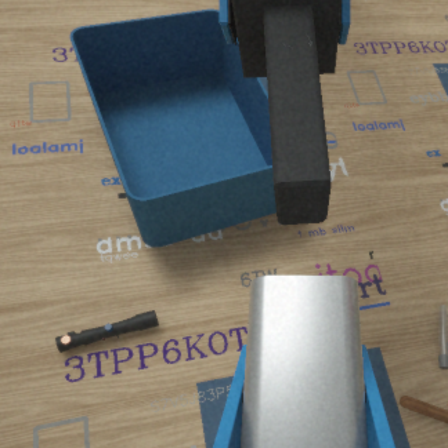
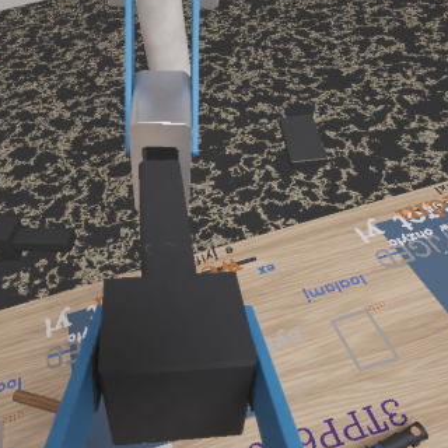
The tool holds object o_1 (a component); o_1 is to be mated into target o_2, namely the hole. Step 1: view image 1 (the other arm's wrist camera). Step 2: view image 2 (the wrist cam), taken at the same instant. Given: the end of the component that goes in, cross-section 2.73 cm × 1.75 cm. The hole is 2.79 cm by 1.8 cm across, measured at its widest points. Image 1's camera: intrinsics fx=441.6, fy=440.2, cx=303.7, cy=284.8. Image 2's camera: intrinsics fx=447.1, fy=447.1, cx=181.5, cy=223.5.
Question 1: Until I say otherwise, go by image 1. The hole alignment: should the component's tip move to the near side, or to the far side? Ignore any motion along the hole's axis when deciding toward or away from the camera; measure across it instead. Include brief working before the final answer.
Image 1: tip at (302, 206), hole at (305, 315)
Image 2: tip at (159, 185), hole at (160, 168)
Let g be the gap along the axis, d the offset away from image 1's camera, and s the offset to the right in image 1
s ≈ -0.8 mm
In image 1 it looks 35.3 mm out along the axis: 0.92 g - 0.39 d = 35.3
In image 2 it looks 7.2 mm out along the axis: 0.66 g + 0.75 d + 0.03 s = 7.2
Solving: g = 30.9 mm, d = -17.6 mm
=> Far side

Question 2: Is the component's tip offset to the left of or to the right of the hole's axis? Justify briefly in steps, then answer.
Tip at (302, 206), hole at (305, 315)
Gap along the axis ≈ 31.0 mm
Pushed straight in, it lands at (302, 292)
Its miss has a component of 2.5 px left
Scale that way ≈ 3.21 px/mm
Offset = 2.5 / 3.21 = 0.8 mm
=> Left

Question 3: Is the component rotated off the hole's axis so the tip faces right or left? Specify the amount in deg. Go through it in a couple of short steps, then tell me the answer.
Tip at (302, 206)
50 mm back along its center line: (292, 84)
If it were straight, that would be at (302, 98)
The difference has a component of 10.3 px left
At about 2.71 px/mm, that's 10.3 / 2.71 = 3.8 mm
Its tail end leans asin(3.8 / 50) = 4° that way, so its tip points right
=> 4° right

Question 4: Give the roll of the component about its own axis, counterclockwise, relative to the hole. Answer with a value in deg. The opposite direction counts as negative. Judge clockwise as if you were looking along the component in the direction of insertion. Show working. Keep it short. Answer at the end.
Across its tip, its midline runs from (279, 208) to (325, 205)
Matched to the hole, that would run from (279, 208) to (325, 205)
So it's rolled about 0°
=> 0

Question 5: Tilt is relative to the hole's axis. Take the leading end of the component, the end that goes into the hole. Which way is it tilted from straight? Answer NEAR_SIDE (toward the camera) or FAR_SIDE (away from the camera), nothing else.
FAR_SIDE
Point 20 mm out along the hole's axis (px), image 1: (305, 262)
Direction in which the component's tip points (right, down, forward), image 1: [0.08, 0.95, -0.32]
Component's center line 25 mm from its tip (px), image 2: (163, 221)
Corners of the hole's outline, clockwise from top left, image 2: (141, 147), (178, 147), (177, 188), (144, 188)
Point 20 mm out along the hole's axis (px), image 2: (159, 196)
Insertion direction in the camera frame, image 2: [-0.01, -0.74, 0.67]
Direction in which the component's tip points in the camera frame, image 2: [-0.09, -0.64, 0.76]
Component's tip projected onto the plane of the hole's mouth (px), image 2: (161, 141)

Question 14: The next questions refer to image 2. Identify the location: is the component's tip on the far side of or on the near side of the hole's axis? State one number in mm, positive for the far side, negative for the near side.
-17.4

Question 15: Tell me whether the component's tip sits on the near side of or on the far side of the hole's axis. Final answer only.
Near side

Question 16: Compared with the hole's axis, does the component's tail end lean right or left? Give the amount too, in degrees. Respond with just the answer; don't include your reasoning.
4° right

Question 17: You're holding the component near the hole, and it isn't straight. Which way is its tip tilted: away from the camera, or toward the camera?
away
